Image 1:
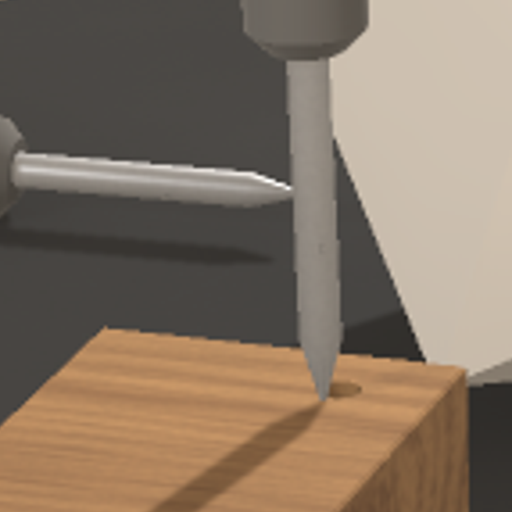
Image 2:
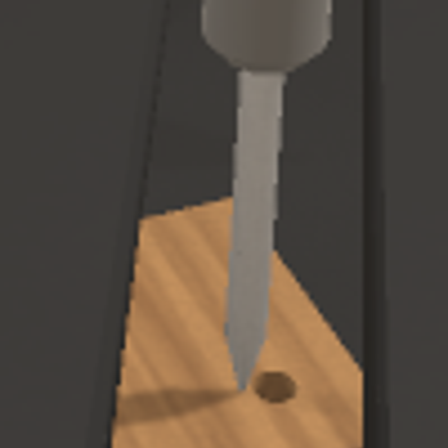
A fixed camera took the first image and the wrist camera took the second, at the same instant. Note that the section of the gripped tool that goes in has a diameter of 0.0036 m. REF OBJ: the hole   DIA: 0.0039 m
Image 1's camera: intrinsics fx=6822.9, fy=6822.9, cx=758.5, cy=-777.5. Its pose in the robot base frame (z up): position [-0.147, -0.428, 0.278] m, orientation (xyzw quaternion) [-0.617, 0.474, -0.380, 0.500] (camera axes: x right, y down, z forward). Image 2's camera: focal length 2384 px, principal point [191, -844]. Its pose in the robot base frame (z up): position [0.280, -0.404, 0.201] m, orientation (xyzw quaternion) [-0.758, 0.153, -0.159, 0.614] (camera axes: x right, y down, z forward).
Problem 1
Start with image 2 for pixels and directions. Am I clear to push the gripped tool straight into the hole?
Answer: Not yet. Swing the gripped tool's top 2 degrees toward the camera, pivoting on its bottom. Shift the gripped tool 2.7 mm right and 1.1 mm away from the camera. Then slide it straight in.
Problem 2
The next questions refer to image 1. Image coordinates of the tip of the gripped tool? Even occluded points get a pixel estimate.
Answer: [323, 400]
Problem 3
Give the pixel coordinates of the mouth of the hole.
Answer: [339, 389]
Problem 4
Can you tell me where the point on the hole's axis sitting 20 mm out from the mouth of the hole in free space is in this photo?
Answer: [334, 166]
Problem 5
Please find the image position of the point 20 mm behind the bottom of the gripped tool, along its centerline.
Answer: [313, 174]
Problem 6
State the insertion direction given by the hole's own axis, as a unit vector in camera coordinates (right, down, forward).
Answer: [0.00, 0.98, 0.21]
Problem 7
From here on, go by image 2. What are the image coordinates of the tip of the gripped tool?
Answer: [241, 390]
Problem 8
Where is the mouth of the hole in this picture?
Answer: [274, 386]
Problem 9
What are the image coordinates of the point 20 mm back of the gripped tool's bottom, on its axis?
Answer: [255, 174]
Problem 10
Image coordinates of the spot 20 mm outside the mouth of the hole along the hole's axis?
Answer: [288, 176]
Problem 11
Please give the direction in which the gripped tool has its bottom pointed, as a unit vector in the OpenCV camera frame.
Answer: [-0.05, 0.99, 0.16]
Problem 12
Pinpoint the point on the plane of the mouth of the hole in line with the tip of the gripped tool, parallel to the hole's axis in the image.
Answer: [241, 392]
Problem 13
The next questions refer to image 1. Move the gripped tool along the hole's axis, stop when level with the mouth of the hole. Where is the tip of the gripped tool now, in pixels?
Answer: [323, 401]
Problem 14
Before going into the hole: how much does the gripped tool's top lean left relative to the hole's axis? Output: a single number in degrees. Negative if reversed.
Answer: 1
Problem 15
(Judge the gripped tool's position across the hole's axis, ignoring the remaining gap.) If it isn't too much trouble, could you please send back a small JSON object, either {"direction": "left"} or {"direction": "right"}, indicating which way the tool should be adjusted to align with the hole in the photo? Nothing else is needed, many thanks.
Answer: {"direction": "right"}
